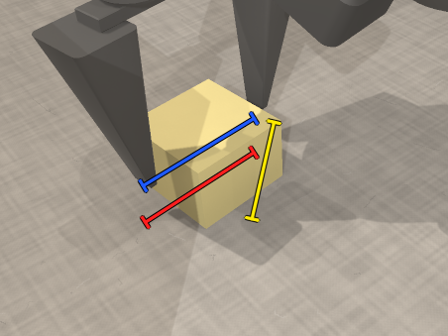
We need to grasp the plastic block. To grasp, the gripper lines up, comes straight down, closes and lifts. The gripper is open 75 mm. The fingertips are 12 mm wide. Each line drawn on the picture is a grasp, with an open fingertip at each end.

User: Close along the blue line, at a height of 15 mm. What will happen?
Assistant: It's held firmly, and lifts cleanly.
